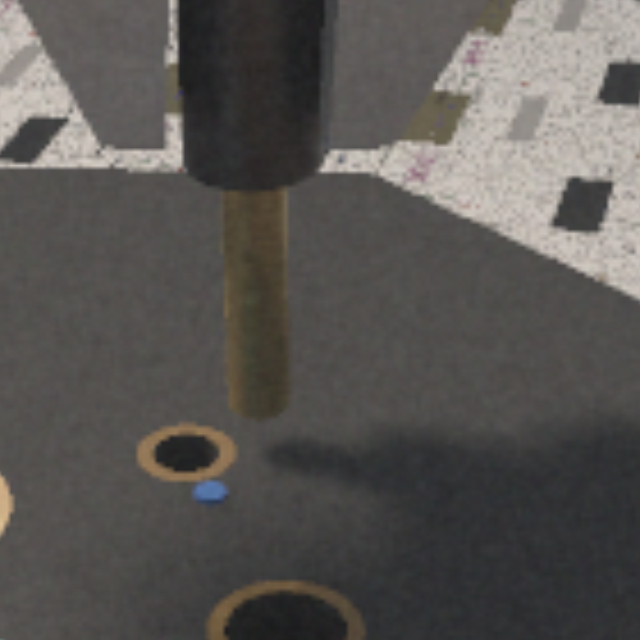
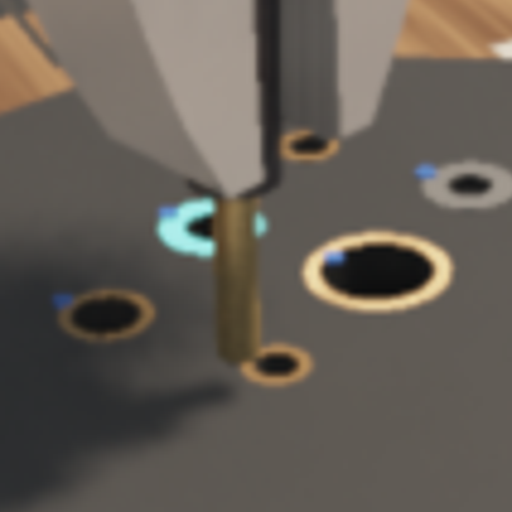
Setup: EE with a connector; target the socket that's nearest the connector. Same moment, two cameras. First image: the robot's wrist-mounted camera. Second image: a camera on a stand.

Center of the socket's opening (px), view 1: [186, 453]
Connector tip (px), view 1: [259, 408]
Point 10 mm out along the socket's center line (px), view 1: [182, 323]
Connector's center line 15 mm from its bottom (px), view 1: [254, 203]
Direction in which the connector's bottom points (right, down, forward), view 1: [0.06, 0.82, 0.58]
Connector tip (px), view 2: [238, 357]
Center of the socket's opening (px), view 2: [276, 365]
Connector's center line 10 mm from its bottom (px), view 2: [235, 259]
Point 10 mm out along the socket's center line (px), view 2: [273, 270]
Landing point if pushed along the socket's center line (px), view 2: [239, 386]
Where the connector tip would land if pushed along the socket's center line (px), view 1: [259, 448]
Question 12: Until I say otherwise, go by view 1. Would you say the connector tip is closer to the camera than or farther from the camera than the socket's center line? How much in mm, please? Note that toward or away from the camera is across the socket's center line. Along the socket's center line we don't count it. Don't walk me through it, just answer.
0.4 mm farther
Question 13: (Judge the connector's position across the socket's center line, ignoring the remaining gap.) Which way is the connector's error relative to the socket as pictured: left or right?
Right
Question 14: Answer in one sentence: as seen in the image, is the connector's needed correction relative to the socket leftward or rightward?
Its needed correction is leftward.
